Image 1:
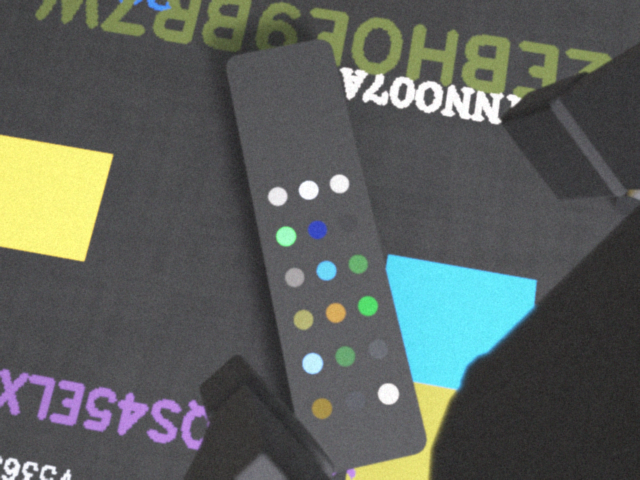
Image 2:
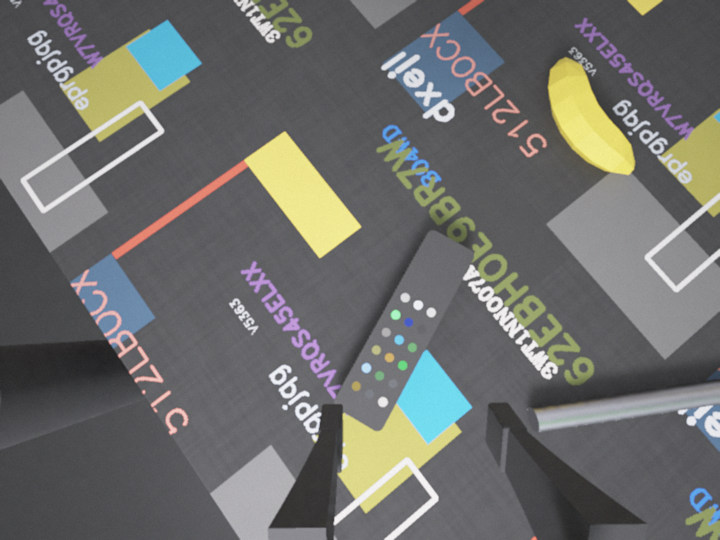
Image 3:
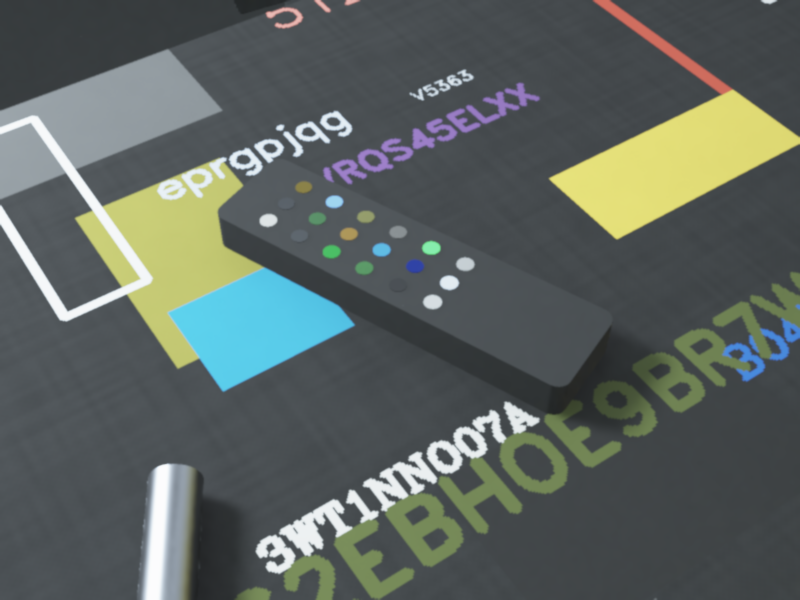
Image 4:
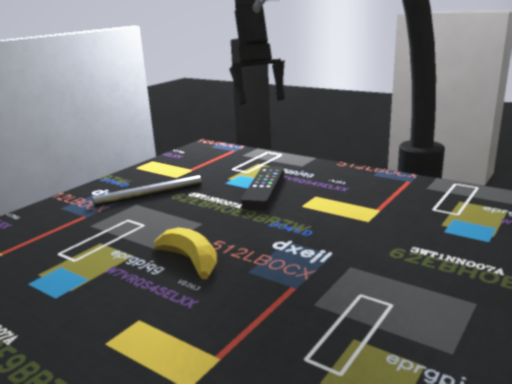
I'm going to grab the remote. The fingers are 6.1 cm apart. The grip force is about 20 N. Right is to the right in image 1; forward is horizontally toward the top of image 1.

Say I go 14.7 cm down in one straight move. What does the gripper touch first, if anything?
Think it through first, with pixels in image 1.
Path of the gripper's tip: (407, 273) to (361, 351)
Height above the table: 15.0 cm to 0.2 cm
After 13.0 cm, a finger hits the remote at (300, 440).
Answer: The remote
